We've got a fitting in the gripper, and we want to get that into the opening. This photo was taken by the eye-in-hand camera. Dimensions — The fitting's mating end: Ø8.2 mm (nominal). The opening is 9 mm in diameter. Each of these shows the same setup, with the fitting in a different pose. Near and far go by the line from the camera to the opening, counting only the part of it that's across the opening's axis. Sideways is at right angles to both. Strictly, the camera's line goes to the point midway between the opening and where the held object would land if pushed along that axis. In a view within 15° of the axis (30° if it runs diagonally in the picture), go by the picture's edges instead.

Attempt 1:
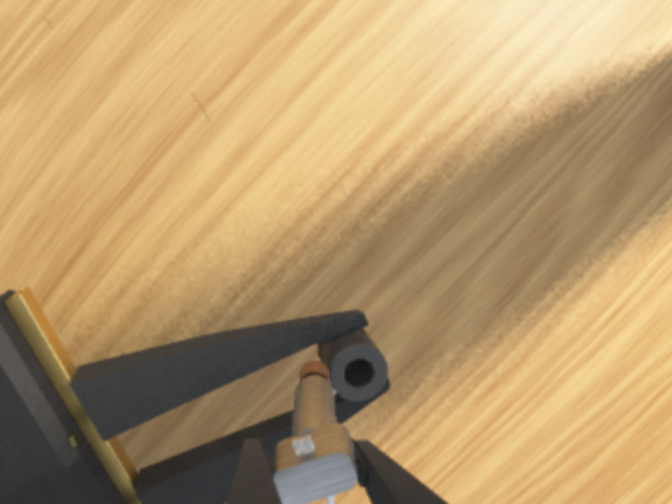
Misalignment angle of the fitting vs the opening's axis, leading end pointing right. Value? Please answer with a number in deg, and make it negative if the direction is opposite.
7
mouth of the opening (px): [359, 373]

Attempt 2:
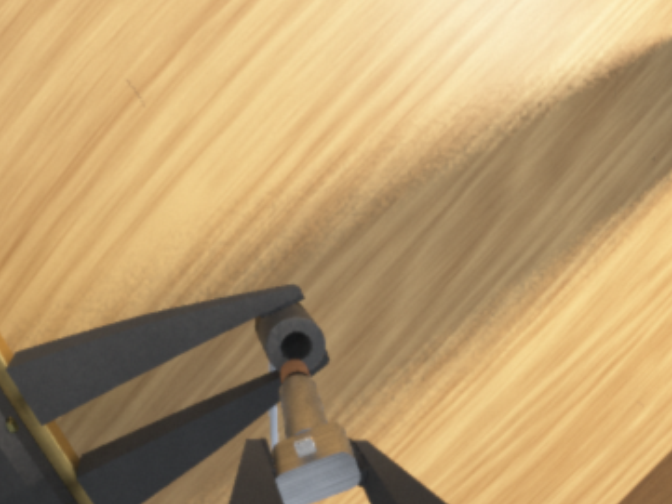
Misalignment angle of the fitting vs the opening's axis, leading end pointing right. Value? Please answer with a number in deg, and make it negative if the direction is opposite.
5
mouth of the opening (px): [296, 347]

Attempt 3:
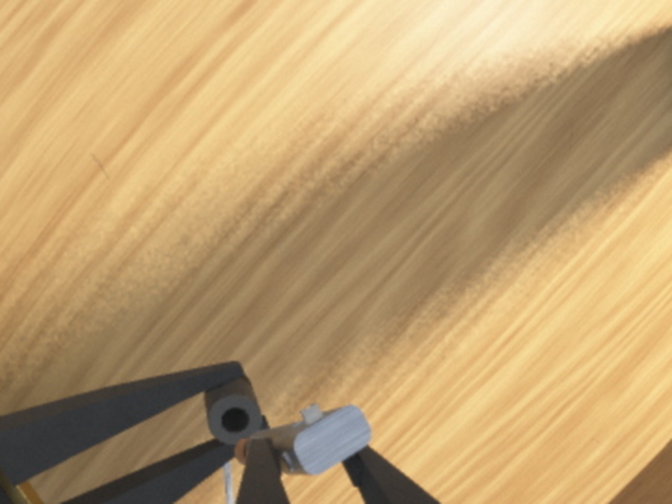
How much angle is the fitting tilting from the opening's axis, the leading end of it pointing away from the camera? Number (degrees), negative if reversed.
27
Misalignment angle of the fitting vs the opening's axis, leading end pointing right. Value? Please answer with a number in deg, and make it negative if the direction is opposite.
-16
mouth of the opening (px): [235, 420]

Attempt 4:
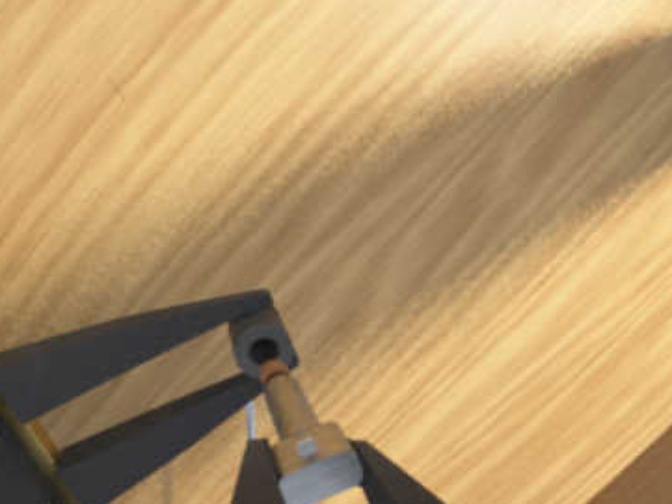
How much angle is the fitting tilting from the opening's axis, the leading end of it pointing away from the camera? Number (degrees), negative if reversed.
4
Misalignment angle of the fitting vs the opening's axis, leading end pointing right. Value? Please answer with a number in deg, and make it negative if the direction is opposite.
-2
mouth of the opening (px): [264, 352]

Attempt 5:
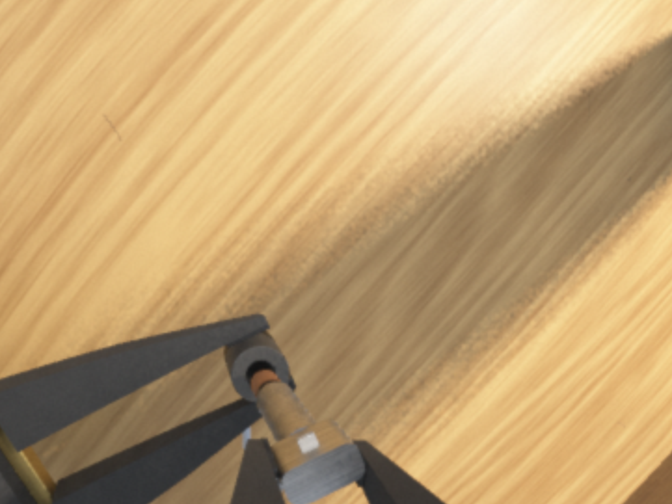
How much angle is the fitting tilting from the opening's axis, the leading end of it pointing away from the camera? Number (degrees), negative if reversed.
1
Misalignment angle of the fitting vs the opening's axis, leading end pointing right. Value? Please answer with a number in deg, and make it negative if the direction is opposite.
-3
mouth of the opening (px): [260, 375]

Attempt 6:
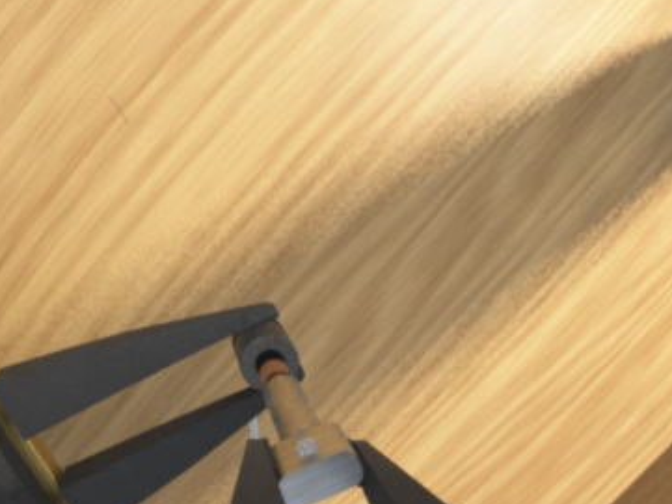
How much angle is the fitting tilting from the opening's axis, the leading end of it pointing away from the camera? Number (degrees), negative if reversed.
0
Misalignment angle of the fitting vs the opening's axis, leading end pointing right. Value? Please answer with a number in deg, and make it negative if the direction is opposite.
0
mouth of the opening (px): [270, 364]

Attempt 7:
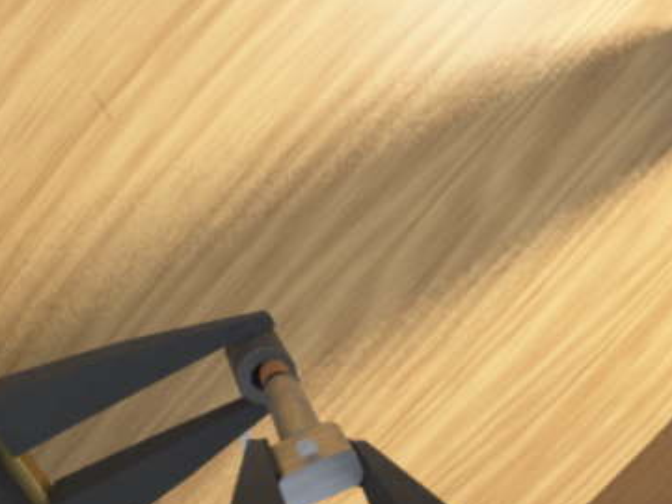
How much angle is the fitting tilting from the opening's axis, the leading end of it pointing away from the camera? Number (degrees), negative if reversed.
3
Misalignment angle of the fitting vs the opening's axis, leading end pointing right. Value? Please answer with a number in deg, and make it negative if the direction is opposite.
1
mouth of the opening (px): [266, 376]

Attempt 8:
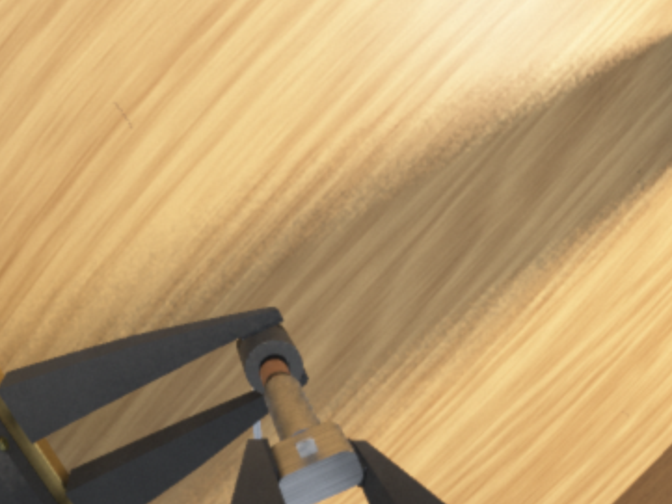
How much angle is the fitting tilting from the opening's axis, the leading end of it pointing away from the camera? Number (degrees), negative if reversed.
0
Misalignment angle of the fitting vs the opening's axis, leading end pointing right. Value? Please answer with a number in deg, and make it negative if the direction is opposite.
0
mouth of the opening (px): [274, 368]
